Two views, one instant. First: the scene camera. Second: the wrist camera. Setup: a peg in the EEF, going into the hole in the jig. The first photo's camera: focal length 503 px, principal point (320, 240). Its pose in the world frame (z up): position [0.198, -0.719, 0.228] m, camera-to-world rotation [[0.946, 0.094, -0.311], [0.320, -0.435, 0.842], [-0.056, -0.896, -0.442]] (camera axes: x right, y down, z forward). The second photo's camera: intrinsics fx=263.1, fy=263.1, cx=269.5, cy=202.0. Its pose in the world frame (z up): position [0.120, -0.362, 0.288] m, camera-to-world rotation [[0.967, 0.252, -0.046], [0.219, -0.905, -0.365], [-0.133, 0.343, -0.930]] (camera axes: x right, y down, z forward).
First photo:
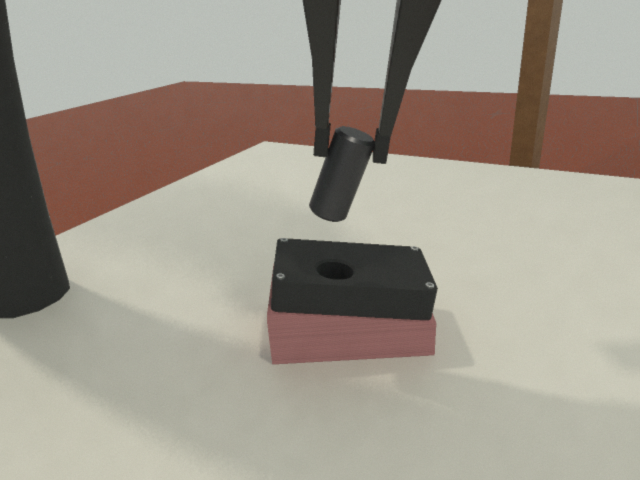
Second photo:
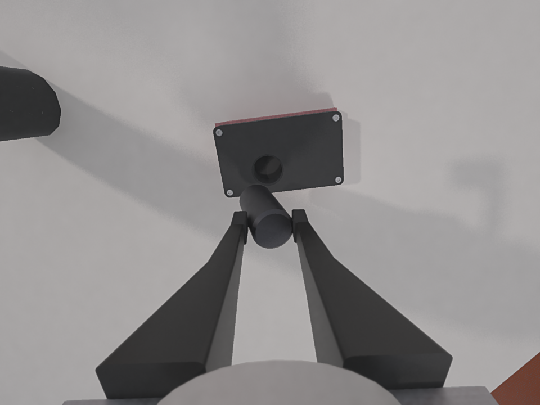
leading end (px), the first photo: (326, 213)
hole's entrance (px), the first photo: (335, 268)
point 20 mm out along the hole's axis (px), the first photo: (338, 243)
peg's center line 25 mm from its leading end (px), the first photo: (339, 178)
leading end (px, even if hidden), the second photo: (255, 199)
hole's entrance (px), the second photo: (267, 170)
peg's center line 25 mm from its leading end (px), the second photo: (262, 211)
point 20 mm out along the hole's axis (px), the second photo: (267, 175)
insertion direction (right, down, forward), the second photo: [0.00, -0.33, 0.94]
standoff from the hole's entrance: 47.1 mm
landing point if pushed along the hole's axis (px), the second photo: (258, 183)
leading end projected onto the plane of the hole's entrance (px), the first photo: (320, 276)
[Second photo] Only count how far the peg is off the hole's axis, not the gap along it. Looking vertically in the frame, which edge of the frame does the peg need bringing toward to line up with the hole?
The top edge
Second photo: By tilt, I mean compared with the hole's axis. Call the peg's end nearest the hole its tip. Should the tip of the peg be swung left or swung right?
It should be swung right.
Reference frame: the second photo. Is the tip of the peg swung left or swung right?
It's swung left.
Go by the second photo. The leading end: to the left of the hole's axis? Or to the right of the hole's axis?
left
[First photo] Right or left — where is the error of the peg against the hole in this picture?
Left
